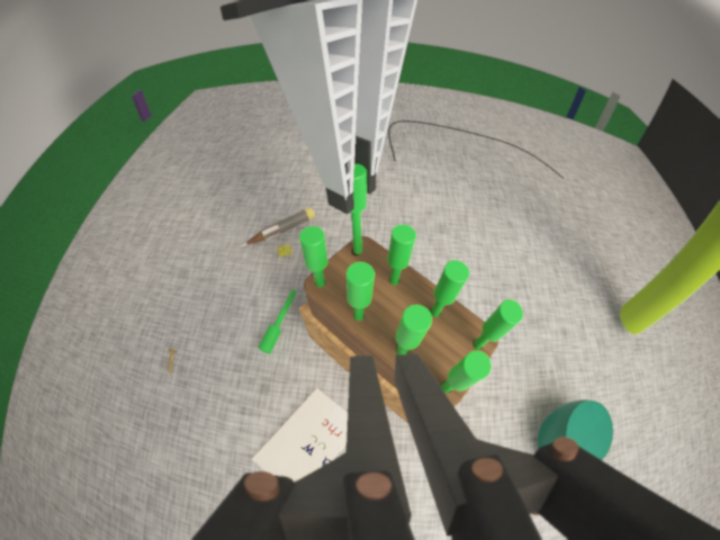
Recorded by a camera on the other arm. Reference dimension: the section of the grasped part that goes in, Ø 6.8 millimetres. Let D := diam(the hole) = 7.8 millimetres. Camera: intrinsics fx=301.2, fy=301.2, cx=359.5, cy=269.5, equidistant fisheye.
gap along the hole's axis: 2.7 mm
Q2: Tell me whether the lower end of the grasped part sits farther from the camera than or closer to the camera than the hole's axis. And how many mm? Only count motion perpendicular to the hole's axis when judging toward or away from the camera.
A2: 0.9 mm closer
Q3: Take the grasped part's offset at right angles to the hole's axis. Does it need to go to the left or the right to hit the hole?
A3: left
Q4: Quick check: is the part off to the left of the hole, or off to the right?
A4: It's off to the right.
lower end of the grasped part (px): (358, 250)
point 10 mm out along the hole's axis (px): (355, 243)
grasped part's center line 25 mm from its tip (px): (356, 228)
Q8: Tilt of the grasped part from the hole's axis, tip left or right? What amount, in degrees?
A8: 3 deg right
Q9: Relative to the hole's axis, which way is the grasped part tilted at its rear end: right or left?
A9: left
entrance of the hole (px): (355, 251)
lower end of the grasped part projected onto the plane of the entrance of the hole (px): (357, 252)
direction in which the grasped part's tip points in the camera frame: [0.03, 0.56, 0.83]
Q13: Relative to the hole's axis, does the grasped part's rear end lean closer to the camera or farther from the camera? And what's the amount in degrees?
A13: 1 deg farther
